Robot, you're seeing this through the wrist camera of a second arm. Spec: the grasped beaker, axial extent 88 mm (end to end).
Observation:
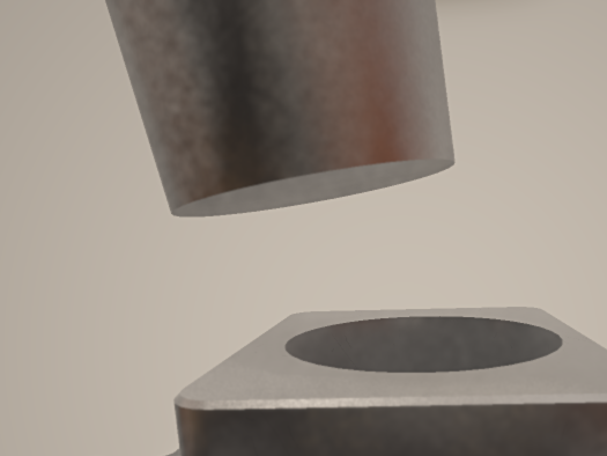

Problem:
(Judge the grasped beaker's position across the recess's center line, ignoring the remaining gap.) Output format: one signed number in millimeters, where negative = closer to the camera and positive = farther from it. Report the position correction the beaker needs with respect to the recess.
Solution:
2.2
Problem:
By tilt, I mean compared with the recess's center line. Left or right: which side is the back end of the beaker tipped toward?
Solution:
Left
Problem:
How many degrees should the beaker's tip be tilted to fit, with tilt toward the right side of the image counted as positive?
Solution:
-9°
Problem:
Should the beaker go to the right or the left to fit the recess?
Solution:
It should go to the right.
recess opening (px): [422, 337]
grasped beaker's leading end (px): [317, 190]
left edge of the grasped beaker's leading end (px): [180, 216]
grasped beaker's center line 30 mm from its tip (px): [282, 25]
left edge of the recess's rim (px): [286, 342]
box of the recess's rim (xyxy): [285, 316, 561, 372]
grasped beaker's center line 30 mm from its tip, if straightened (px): [307, 22]
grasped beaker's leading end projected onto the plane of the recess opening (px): [326, 343]
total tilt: 9°
